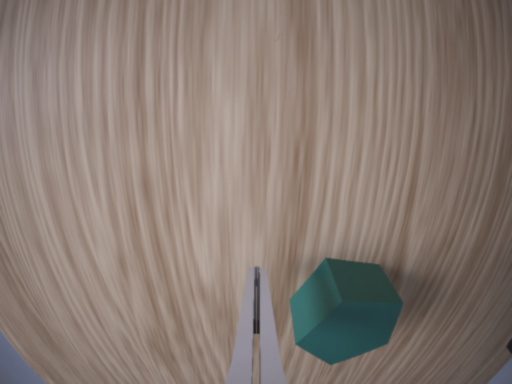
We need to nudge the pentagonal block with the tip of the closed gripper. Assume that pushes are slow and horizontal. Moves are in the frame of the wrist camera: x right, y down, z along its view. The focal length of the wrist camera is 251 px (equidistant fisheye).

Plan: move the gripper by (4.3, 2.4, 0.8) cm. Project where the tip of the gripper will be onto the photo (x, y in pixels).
(337, 306)

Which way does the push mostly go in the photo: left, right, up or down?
right

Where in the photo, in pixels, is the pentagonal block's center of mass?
(345, 312)

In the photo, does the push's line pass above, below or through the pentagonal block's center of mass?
Through it

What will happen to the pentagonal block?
It slides along with almost no turn.
